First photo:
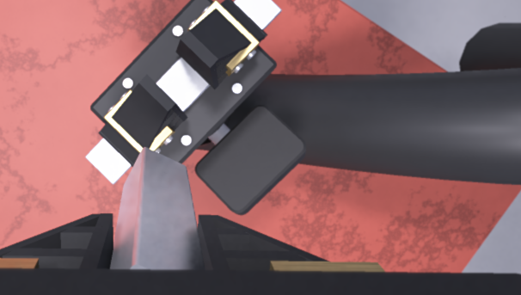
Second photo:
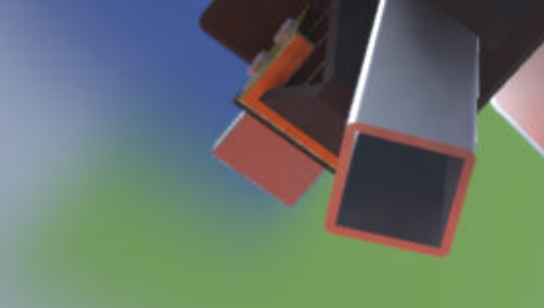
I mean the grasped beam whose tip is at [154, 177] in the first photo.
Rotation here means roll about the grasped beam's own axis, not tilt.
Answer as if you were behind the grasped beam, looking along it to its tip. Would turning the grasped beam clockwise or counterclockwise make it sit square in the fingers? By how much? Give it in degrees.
25 degrees counterclockwise
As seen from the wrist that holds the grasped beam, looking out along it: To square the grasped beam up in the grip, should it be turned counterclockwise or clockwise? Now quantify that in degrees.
25 degrees counterclockwise
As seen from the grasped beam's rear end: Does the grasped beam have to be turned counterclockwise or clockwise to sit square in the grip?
Counterclockwise
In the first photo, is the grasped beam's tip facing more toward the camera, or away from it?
Away
